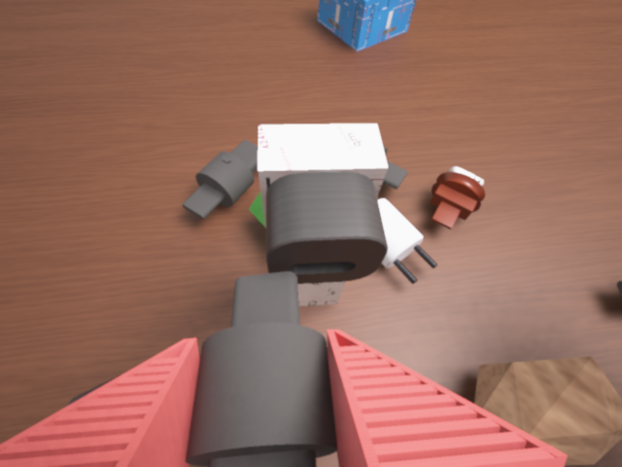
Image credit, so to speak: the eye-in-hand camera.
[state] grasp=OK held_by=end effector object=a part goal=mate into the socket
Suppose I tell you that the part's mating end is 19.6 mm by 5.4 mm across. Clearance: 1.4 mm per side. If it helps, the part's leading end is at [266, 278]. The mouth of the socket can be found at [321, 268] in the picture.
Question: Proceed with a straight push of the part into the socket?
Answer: No. Tilt the part's back end 10° further from the camera, pivoting on its tip. Twist it 8° clockwise, as seen from its back end. Shift the part 0.0176 m to the right. Then guide it straight in.
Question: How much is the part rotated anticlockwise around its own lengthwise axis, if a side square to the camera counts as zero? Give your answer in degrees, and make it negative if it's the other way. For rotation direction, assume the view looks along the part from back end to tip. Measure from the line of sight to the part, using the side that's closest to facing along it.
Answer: 12
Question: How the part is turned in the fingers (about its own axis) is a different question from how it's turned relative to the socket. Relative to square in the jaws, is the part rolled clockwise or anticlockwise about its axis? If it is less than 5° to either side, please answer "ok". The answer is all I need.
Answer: Anticlockwise
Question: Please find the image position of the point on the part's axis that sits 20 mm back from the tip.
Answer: [265, 340]
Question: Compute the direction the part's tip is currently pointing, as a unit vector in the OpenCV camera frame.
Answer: [-0.07, -0.76, 0.64]
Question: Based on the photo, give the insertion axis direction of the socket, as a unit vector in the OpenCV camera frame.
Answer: [-0.07, -0.86, 0.50]
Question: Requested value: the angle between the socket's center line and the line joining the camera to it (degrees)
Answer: 66
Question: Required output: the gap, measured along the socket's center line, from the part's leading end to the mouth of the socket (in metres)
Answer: 0.0023
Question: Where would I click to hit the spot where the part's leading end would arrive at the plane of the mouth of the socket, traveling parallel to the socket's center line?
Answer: [266, 271]
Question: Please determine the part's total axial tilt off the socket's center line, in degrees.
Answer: 10
